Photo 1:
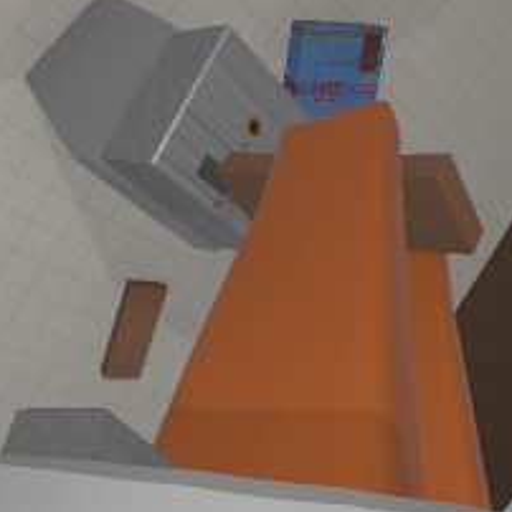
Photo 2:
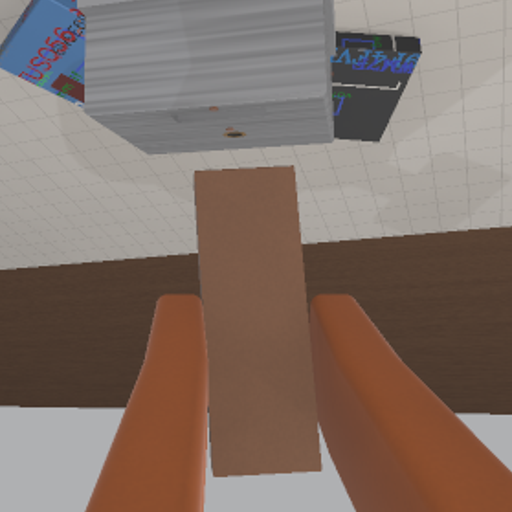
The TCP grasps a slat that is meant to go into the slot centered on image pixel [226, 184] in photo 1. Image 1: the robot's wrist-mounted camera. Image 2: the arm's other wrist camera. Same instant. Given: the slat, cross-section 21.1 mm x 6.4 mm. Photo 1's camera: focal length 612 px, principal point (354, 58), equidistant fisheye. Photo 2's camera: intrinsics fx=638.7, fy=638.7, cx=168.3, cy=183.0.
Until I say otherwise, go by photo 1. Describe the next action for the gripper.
Tilt the slat's back end 3° further from the camera, pivoting on its tip. Twist it 16° anticlockwise, as seen from its back end. Shift the slat 1.7 mm toward the top of the picture and 7.3 mm further from the camera. Then slide it straight in.
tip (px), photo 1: (242, 192)
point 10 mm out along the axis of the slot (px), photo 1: (252, 187)
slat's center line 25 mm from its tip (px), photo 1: (318, 198)
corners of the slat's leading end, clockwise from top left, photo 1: (229, 152), (269, 213), (256, 231), (213, 169)
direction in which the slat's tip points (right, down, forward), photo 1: [-0.79, 0.09, 0.60]
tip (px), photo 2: (242, 170)
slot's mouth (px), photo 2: (219, 115)
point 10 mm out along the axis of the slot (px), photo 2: (220, 158)
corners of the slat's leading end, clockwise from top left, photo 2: (194, 170), (294, 165), (288, 171), (193, 176)
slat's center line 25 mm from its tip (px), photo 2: (251, 288)
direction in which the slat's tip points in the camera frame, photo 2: [-0.05, -0.98, 0.18]
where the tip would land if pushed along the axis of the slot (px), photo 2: (241, 107)
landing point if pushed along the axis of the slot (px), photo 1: (205, 187)
